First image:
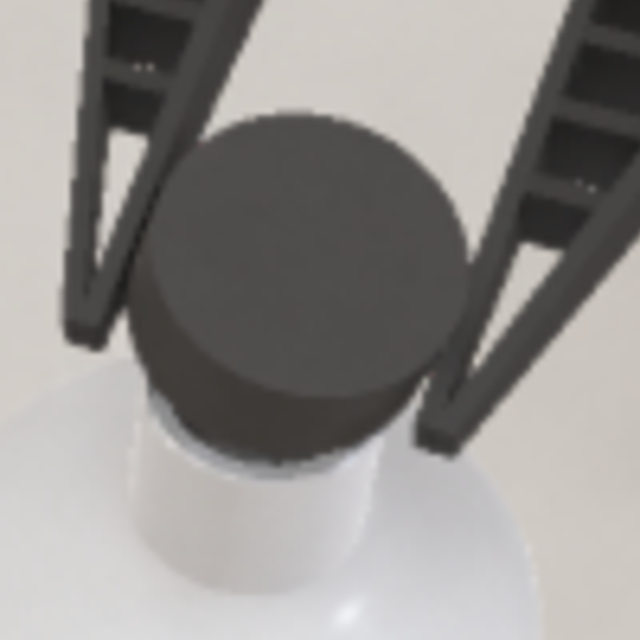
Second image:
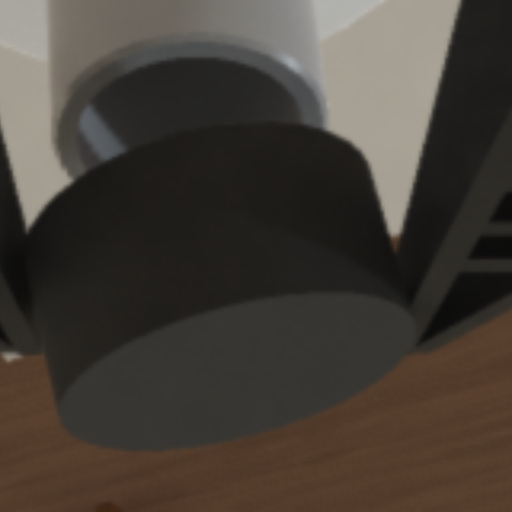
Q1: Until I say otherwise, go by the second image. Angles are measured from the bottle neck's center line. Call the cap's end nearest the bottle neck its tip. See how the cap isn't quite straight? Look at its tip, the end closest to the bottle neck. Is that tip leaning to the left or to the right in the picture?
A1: Left
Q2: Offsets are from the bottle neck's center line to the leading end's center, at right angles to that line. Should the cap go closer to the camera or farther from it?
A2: Farther
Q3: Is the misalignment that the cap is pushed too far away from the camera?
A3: No
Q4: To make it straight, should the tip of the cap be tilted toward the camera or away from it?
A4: The tip should be tilted 9° away from the camera.
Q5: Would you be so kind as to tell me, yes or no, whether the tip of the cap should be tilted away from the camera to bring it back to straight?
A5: Yes
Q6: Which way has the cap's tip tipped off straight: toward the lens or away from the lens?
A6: Toward the lens, by 9°.
